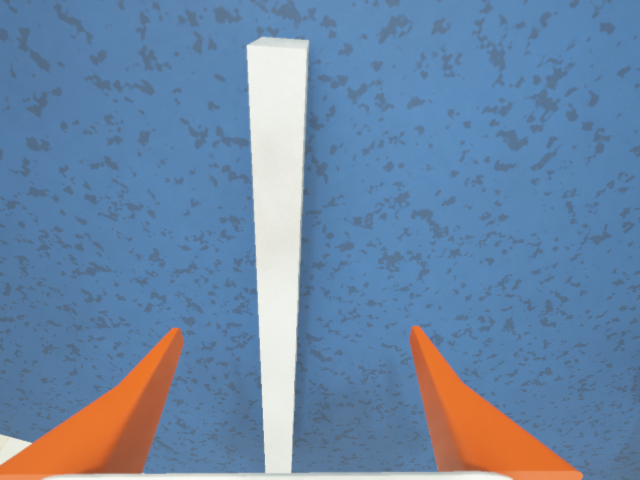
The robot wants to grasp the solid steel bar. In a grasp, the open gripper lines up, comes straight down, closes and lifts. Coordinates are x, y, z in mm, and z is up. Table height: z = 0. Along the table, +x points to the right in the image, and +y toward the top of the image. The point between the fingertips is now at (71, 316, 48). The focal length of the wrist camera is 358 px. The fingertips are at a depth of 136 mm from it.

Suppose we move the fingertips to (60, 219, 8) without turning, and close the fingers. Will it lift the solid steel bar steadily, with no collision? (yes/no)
no

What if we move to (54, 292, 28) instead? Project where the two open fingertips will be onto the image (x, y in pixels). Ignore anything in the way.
(170, 338) and (358, 336)
